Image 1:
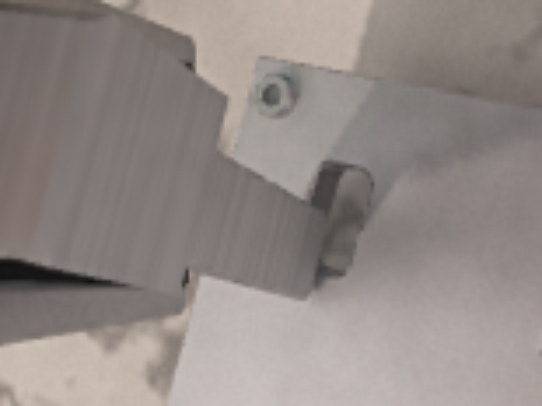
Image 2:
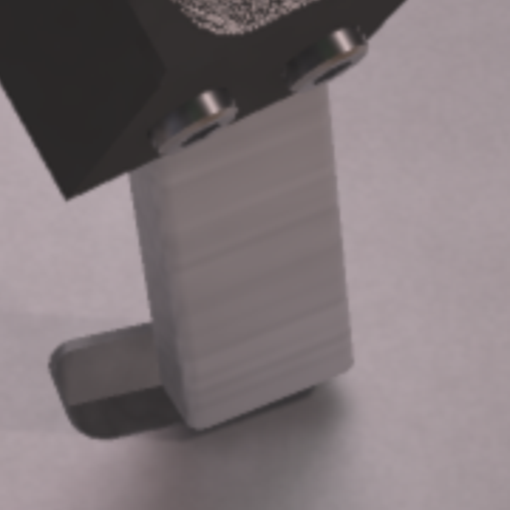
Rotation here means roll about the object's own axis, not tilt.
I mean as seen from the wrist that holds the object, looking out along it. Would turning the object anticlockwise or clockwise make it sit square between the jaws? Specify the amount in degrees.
anticlockwise, 11 degrees
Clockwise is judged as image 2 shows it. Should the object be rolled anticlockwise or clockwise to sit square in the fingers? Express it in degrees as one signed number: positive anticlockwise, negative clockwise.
11
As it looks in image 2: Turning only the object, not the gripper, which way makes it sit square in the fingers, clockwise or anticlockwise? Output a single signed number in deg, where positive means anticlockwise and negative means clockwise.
11
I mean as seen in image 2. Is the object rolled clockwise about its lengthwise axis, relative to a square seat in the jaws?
yes
